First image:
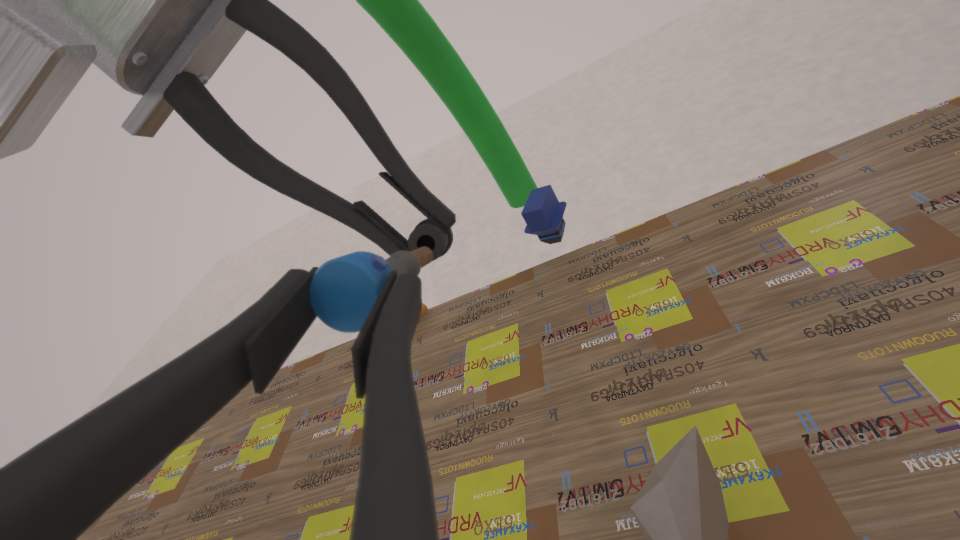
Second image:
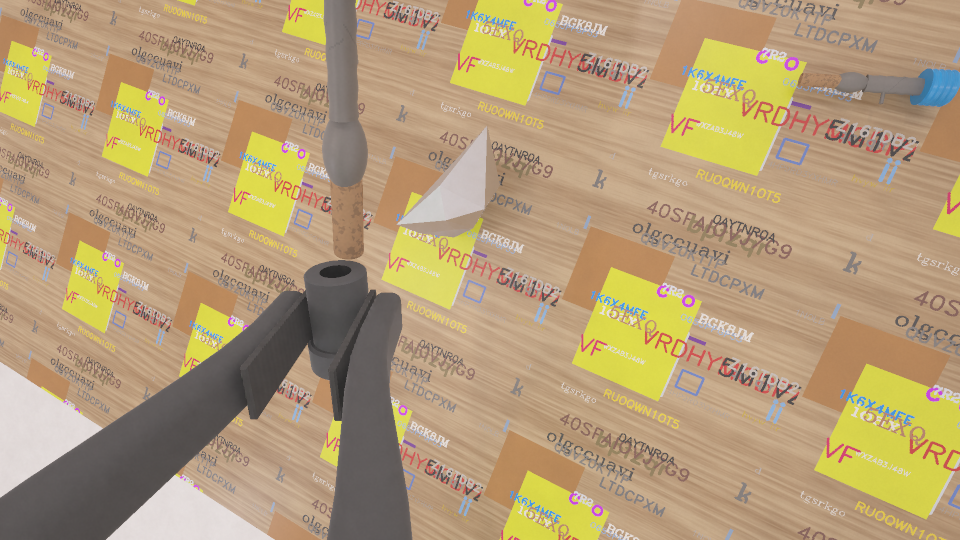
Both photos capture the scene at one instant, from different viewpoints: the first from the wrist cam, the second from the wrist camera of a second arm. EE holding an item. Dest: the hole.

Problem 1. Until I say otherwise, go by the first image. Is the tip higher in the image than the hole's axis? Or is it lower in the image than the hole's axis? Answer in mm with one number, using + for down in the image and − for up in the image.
4.1
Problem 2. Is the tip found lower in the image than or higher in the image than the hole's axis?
lower
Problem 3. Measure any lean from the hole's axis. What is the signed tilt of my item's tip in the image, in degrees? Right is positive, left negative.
8°
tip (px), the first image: [424, 255]
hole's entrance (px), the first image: [425, 244]
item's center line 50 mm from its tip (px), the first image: [377, 279]
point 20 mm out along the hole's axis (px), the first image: [418, 250]
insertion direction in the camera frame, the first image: [0.02, -0.18, 0.98]
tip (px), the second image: [349, 252]
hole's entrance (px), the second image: [335, 271]
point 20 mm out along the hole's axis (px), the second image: [325, 192]
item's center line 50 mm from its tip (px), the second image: [340, 27]
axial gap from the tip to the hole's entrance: 3.9 mm
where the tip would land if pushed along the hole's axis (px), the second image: [350, 267]
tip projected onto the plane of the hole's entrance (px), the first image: [426, 254]
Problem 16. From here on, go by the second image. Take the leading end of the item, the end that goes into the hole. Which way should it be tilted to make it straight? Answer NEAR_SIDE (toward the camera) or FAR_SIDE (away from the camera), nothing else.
NEAR_SIDE
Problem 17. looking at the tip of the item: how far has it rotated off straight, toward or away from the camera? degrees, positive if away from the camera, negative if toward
+7°
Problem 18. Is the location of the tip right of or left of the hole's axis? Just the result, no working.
right
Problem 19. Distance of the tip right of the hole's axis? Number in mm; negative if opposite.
3.7
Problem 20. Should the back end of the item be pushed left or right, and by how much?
Left, 3°
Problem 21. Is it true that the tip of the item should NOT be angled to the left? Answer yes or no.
yes
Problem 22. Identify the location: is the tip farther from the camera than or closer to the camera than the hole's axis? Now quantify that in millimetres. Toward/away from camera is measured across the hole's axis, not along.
farther, 1.7 mm
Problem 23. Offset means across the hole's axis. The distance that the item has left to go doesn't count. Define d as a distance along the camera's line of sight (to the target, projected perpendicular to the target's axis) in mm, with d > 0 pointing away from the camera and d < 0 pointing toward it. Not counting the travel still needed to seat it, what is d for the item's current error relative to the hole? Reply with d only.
1.7
